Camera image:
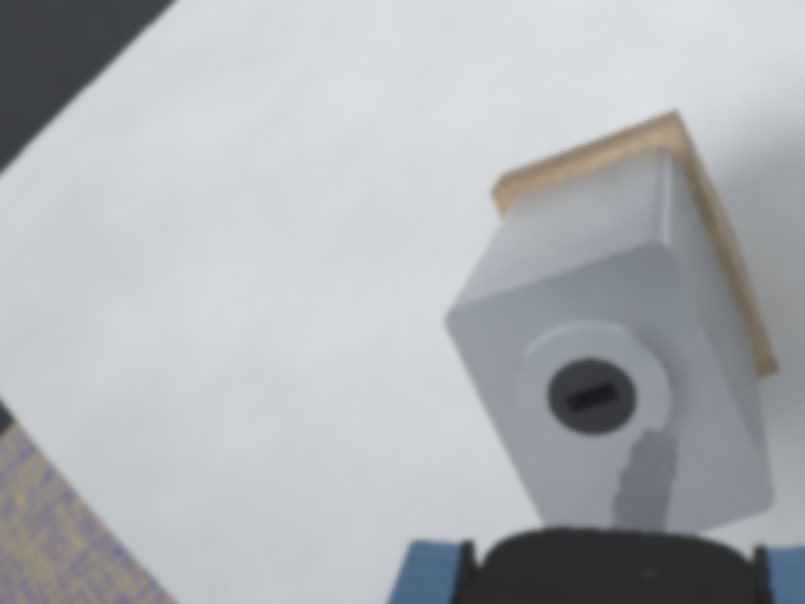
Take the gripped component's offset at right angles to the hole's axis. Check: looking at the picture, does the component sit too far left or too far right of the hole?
Too far right
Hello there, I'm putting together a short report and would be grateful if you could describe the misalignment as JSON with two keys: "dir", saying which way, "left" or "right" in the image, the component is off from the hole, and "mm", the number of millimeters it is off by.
{"dir": "right", "mm": 8.9}
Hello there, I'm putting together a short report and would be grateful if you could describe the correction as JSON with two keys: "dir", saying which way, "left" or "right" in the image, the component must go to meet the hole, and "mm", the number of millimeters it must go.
{"dir": "left", "mm": 8.9}
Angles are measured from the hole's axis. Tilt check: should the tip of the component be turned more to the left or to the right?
left
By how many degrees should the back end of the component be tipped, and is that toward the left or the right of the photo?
4°, toward the right.
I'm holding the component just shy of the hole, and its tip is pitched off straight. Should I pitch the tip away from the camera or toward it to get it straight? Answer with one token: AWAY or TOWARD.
TOWARD
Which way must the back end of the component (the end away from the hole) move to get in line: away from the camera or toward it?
Away from the camera
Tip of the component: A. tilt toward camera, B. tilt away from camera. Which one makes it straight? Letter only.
A
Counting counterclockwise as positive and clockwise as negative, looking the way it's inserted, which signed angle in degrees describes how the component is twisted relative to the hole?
-23°
